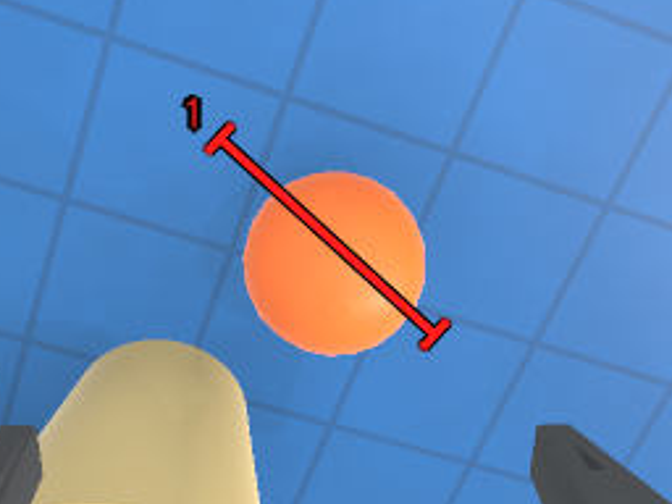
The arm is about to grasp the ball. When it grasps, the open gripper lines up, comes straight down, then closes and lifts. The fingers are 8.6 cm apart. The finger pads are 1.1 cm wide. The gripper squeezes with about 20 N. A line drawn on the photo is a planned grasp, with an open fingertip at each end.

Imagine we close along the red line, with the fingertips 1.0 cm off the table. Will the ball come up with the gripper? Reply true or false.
true
